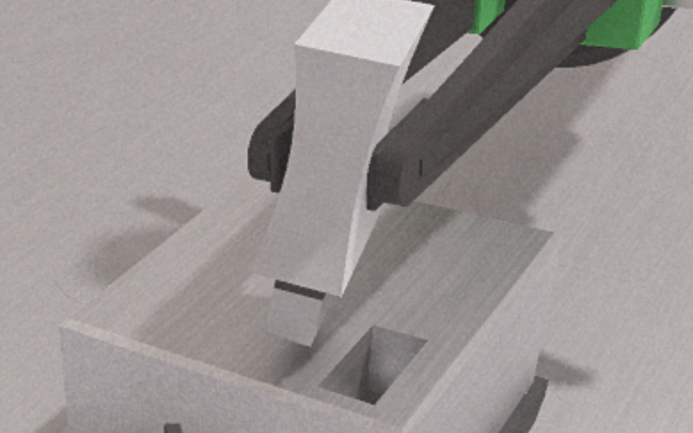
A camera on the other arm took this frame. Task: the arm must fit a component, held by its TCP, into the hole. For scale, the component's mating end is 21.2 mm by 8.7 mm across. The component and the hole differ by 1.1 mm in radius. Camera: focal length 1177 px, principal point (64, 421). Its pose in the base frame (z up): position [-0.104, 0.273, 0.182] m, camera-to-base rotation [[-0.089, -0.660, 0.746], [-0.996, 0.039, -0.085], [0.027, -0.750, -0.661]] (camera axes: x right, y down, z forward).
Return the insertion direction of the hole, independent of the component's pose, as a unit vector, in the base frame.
[-0.08, -0.09, -0.99]
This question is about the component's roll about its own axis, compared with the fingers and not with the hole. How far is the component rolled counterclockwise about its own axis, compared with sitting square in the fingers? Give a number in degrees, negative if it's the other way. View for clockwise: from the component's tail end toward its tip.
14
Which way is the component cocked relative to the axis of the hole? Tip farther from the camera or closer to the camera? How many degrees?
3° closer
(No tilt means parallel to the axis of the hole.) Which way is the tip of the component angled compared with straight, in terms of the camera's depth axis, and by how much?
Toward the camera, 3°
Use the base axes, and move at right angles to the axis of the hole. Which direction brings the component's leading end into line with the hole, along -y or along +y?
-y
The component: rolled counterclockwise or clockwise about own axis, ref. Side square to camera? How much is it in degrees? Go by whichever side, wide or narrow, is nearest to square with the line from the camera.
7° clockwise
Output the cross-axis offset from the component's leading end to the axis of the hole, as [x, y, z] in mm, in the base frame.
[-9.9, -11.1, 1.9]
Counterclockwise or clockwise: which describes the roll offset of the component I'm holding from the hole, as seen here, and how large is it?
Counterclockwise, 13°.
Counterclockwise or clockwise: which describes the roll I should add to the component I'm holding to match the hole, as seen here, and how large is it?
Clockwise, 13°.
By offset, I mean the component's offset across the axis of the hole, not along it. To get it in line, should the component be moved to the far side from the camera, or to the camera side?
To the camera side, 6.1 mm.
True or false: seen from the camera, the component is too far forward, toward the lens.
False
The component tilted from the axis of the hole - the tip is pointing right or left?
Left
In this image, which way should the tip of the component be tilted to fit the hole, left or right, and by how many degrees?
Right, 8 degrees
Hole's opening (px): (373, 363)
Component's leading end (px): (300, 314)
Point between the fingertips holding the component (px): (320, 174)
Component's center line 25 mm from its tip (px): (329, 191)
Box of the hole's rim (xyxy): [317, 324, 428, 405]
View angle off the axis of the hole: 56°
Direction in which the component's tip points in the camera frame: [-0.08, 0.80, 0.59]
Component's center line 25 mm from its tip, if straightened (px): (307, 192)
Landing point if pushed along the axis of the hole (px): (299, 340)
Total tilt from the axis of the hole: 9°
